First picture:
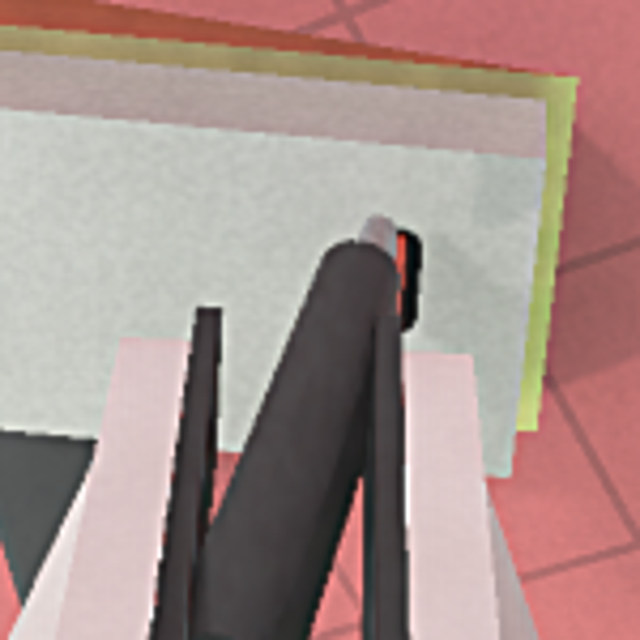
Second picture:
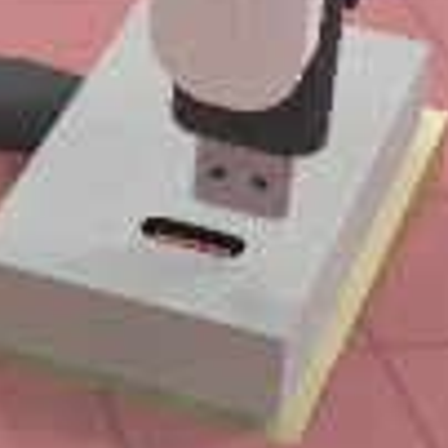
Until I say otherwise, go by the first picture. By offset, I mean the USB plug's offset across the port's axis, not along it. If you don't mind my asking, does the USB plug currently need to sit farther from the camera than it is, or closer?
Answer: farther

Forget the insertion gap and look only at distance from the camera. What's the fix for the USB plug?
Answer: Move it away from the camera.

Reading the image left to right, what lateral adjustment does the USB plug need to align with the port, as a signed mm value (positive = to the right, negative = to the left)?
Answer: +1.5 mm

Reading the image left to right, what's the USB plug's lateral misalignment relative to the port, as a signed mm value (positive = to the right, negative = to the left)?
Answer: -1.5 mm

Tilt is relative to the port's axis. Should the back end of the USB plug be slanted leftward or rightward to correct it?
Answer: It should be slanted rightward.

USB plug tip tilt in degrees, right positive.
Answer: 7
